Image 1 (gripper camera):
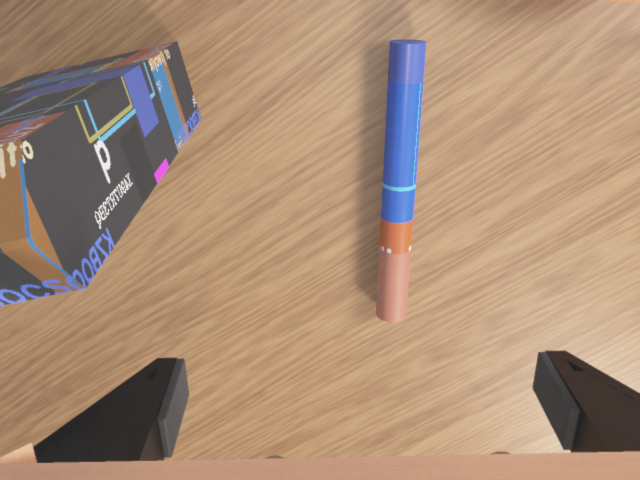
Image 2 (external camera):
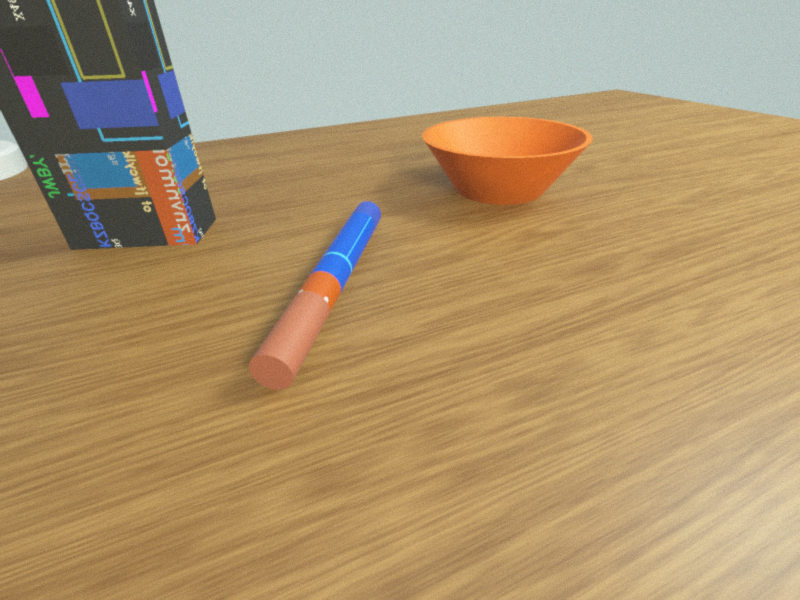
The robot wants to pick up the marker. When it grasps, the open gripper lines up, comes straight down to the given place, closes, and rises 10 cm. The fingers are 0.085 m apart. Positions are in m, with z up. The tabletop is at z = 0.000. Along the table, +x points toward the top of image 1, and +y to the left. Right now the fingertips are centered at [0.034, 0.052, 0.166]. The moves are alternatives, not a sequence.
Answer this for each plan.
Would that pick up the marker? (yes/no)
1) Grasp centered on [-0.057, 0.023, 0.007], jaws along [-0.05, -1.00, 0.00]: no
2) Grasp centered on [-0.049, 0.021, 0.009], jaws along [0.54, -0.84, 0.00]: no
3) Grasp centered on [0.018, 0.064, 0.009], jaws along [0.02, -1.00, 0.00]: no
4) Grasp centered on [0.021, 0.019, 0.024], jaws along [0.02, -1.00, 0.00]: no
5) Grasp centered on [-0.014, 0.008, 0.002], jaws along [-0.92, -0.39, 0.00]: no
